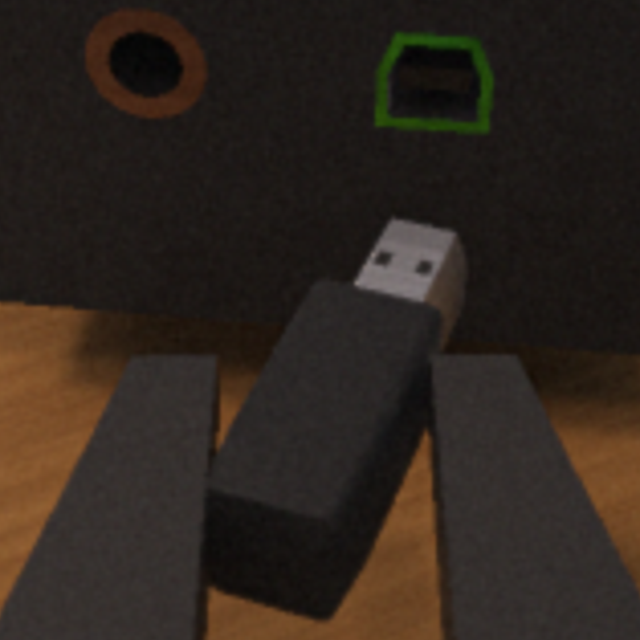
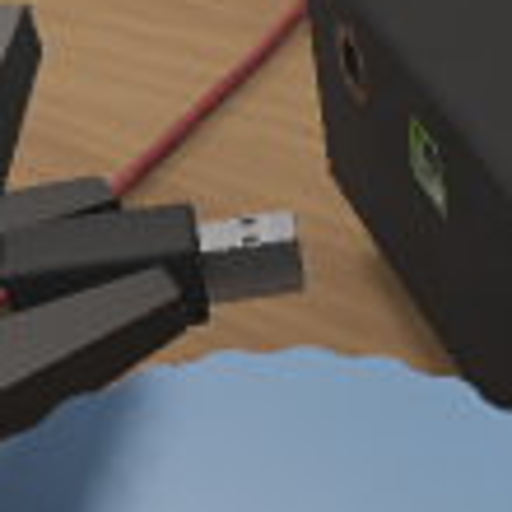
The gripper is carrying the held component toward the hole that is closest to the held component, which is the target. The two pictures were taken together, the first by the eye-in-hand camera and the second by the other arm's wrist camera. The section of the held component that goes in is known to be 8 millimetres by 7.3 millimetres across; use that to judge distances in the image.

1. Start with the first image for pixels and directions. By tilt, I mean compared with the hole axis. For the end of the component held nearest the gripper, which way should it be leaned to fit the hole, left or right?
right

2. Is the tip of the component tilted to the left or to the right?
The tip is tilted to the right.

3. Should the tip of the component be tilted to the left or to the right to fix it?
The tip should be tilted to the left.

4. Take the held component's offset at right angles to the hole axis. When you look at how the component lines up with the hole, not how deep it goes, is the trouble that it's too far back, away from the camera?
Yes

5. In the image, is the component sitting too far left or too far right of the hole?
Right

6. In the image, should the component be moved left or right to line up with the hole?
Left

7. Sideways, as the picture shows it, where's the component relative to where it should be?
Too far right
